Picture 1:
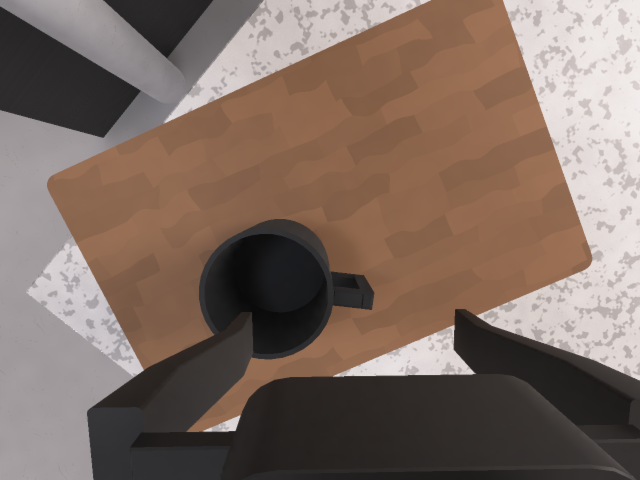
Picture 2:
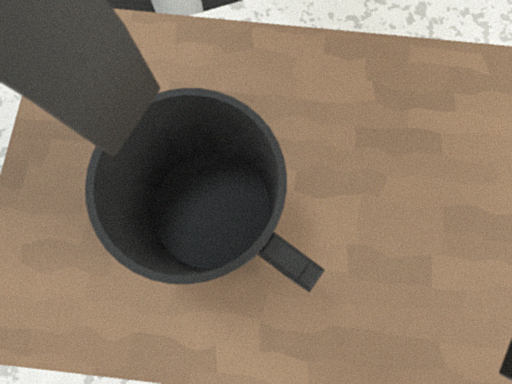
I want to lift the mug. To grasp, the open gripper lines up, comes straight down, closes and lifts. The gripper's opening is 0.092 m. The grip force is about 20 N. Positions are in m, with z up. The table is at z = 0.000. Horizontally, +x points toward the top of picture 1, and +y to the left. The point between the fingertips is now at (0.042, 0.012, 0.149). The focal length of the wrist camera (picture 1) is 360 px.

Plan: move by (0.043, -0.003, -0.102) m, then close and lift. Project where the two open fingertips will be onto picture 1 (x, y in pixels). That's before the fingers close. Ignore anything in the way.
(280, 222) and (407, 220)

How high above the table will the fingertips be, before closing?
0.046 m

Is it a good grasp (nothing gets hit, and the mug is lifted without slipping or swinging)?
No

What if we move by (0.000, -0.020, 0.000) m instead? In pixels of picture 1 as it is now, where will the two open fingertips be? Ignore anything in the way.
(297, 332) and (498, 329)

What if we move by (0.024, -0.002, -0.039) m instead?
(268, 265) and (433, 263)

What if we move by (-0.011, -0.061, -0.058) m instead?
(367, 313) and (515, 311)

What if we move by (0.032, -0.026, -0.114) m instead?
(311, 235) and (432, 234)

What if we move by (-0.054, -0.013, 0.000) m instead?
(282, 442) and (475, 438)

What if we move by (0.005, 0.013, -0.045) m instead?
(242, 294) and (402, 292)

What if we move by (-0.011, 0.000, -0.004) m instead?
(254, 353) and (450, 350)

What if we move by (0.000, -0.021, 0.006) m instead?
(297, 337) and (505, 334)
